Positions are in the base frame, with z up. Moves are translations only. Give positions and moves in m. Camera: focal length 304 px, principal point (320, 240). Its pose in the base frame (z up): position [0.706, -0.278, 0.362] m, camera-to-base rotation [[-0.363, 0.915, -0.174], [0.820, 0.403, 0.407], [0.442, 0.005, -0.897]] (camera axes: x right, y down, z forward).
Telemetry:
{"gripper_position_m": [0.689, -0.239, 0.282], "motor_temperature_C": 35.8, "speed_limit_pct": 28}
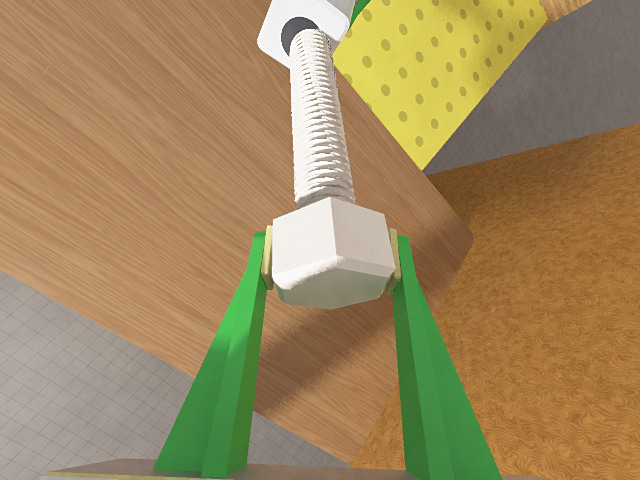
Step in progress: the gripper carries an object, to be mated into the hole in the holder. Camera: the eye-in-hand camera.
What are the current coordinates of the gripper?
[0.689, -0.239, 0.282]
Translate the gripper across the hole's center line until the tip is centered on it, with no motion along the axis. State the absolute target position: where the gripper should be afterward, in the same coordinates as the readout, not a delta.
[0.689, -0.244, 0.282]
